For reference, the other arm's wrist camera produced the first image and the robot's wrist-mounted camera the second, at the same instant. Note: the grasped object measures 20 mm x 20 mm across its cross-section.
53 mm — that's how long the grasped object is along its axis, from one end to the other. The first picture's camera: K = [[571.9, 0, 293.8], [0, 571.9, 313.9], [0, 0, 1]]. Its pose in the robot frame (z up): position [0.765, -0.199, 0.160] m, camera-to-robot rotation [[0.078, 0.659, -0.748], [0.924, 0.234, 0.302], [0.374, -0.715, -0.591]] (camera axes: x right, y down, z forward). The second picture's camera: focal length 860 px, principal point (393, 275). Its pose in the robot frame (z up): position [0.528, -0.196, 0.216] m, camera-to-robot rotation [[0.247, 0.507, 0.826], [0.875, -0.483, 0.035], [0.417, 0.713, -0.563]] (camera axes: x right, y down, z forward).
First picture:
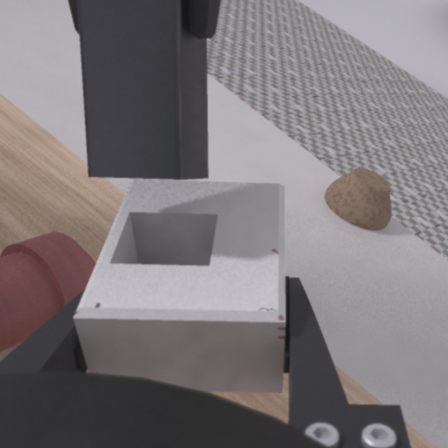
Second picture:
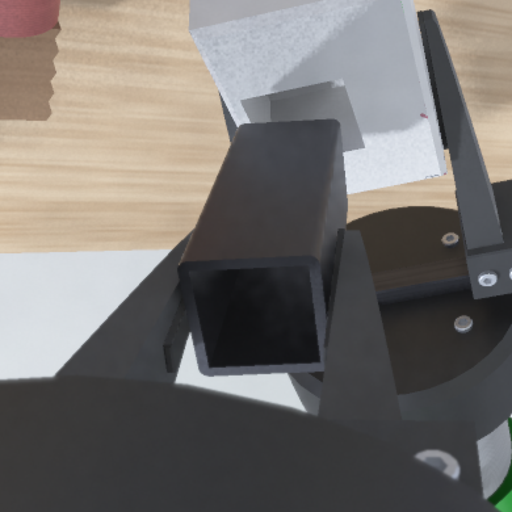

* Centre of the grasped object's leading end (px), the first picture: (152, 177)
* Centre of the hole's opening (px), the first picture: (167, 237)
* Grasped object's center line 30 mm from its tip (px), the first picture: (146, 24)
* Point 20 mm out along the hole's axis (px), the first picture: (157, 154)
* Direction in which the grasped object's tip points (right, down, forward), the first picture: [-0.03, 0.97, 0.25]
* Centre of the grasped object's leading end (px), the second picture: (294, 169)
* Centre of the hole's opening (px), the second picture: (305, 125)
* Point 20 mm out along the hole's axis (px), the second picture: (309, 200)
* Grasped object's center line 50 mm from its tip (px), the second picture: (259, 306)
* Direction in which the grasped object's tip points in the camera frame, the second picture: [0.00, -0.51, 0.86]
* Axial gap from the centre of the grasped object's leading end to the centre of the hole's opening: 13.5 mm
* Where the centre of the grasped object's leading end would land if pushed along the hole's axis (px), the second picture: (291, 119)
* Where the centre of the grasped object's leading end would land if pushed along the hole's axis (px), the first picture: (159, 231)

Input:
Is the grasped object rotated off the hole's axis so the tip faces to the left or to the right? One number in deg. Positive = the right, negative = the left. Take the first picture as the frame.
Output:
-5

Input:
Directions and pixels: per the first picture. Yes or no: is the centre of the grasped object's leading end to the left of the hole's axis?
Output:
Yes

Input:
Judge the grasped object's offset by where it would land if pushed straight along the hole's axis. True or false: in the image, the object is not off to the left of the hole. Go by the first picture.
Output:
False

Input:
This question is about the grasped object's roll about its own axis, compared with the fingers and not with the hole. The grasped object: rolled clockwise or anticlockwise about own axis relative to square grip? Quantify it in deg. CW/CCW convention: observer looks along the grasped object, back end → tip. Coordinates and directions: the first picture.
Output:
Anticlockwise, 4°

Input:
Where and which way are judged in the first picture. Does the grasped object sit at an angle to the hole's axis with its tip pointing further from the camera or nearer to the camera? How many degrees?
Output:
Nearer, 26°

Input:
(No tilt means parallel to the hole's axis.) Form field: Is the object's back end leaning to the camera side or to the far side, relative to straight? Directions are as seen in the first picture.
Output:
The back end leans 26° to the far side.

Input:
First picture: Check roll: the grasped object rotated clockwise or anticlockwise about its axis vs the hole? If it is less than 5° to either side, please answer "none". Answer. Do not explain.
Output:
Clockwise

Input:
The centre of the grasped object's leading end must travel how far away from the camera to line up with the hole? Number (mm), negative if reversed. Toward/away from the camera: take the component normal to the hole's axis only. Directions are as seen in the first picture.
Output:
-2.8

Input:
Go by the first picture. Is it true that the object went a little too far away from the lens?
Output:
Yes

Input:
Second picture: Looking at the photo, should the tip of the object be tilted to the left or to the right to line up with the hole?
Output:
To the left.

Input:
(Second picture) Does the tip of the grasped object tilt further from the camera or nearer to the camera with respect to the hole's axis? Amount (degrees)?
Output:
Further, 26°

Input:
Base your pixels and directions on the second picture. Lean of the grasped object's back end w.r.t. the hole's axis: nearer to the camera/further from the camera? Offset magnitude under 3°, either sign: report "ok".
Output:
Nearer
